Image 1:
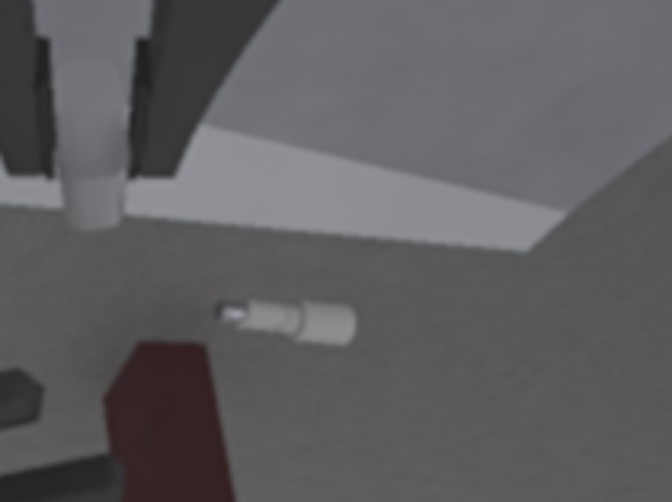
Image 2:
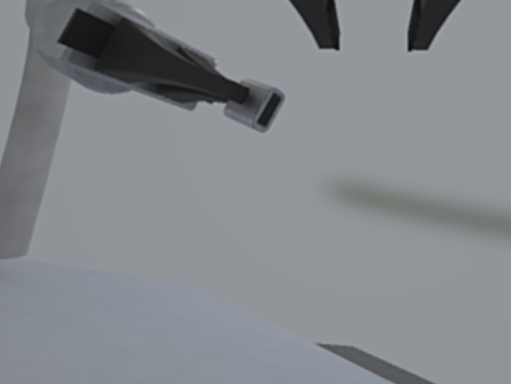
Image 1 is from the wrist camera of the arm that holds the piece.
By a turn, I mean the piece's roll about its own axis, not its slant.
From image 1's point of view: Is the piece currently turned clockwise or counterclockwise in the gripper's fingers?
Counterclockwise

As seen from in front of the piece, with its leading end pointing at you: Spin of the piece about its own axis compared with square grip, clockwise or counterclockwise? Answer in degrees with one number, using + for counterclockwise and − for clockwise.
-6

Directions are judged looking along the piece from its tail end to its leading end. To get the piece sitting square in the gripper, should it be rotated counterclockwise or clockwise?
Clockwise

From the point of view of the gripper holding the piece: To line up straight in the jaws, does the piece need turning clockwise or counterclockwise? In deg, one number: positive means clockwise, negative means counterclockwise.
6
